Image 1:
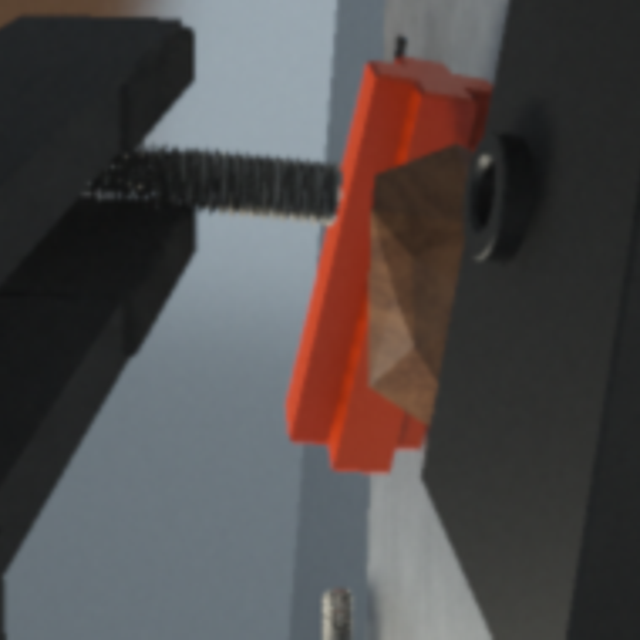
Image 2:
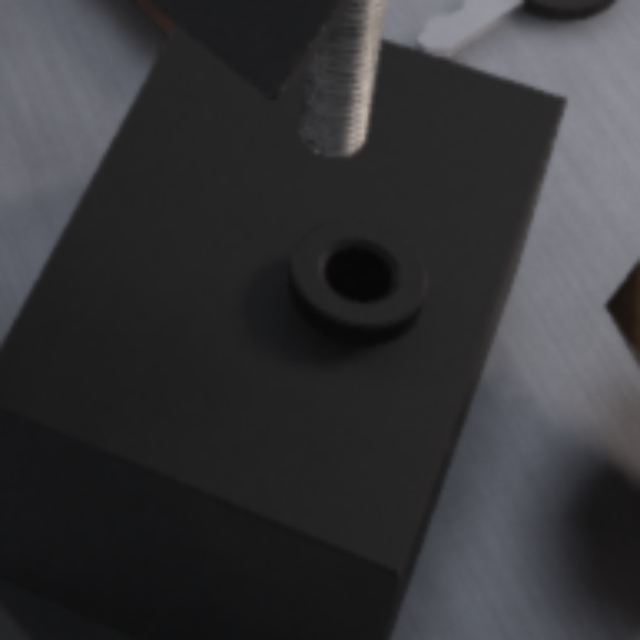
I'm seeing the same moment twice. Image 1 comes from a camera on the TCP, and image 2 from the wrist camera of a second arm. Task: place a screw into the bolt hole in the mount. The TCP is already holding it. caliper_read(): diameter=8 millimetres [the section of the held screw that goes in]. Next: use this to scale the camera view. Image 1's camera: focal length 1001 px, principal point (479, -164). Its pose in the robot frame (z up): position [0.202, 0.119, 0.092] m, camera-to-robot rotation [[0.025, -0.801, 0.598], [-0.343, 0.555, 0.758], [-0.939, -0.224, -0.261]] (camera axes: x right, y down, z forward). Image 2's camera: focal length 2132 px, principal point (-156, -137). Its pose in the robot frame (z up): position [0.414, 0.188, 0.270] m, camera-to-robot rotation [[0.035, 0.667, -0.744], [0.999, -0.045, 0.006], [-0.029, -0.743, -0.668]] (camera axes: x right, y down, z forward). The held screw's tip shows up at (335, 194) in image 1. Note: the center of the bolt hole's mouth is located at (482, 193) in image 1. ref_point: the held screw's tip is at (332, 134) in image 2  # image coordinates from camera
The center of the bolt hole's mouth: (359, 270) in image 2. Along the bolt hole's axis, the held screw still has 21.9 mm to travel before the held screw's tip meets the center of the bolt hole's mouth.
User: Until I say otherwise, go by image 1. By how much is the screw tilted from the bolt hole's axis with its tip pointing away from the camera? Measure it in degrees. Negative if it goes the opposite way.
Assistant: 1
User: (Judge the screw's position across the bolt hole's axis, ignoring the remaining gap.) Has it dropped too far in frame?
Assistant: Yes
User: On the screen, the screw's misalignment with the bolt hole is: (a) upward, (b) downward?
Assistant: (b) downward
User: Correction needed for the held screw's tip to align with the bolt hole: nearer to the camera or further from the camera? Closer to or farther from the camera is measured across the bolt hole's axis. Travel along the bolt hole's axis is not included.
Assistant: Further
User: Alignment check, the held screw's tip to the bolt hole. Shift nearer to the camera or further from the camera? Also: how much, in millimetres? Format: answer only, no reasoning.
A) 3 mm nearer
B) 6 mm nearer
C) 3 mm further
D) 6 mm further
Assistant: D
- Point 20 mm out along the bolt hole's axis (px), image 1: (343, 174)
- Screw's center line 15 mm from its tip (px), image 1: (217, 181)
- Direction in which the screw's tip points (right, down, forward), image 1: [0.93, 0.21, 0.29]
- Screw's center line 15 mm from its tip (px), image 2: (344, 48)
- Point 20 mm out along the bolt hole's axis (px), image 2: (380, 170)
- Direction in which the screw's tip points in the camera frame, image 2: [0.05, 0.76, 0.64]
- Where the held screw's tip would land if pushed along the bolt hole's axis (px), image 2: (311, 245)
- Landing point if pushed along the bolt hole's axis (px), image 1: (495, 215)
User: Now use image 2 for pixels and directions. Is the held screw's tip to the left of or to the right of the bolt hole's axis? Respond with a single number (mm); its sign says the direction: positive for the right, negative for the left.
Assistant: -7
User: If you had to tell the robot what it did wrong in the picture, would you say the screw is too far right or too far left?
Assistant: I'd say it's too far left.
